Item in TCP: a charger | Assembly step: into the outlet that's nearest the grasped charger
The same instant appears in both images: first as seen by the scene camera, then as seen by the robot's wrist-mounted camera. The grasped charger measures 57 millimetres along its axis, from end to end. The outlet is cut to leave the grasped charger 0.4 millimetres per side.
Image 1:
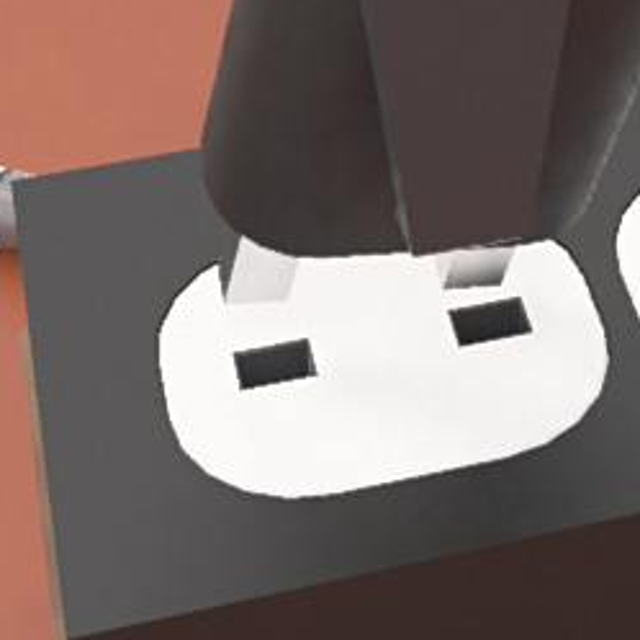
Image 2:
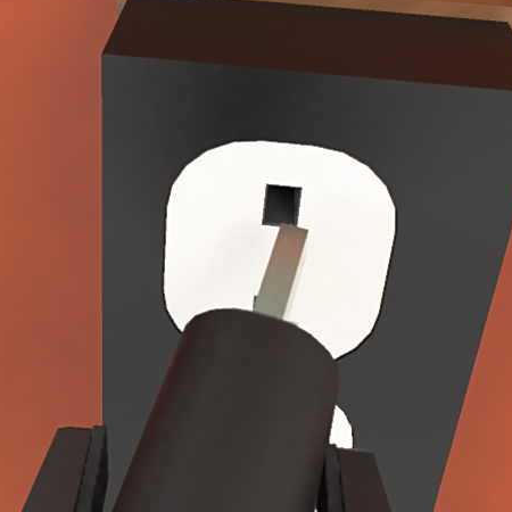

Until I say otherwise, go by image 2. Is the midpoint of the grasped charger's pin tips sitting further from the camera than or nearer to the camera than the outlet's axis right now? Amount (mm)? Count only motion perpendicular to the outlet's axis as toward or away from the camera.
nearer, 1.3 mm

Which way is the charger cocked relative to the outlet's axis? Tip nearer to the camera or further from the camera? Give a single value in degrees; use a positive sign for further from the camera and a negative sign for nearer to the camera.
-11

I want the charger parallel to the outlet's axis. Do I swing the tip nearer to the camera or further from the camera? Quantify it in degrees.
further, 11°

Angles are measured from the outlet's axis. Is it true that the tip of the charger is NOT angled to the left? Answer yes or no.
yes

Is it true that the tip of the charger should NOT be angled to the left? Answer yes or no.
no
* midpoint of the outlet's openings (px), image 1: (383, 342)
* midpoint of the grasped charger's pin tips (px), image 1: (360, 281)
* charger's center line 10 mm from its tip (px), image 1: (380, 221)
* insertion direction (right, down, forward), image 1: [-0.02, 0.78, 0.62]
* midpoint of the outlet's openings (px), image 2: (274, 262)
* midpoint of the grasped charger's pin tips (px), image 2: (290, 286)
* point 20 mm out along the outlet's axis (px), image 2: (272, 358)
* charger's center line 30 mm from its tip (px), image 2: (234, 476)
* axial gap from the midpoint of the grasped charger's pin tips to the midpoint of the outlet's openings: 6.7 mm
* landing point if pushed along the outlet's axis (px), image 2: (290, 257)
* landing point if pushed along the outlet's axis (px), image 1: (364, 329)

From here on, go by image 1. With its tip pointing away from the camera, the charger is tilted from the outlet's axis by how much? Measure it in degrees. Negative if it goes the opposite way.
+10

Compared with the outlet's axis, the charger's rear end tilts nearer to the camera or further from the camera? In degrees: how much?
nearer, 10°
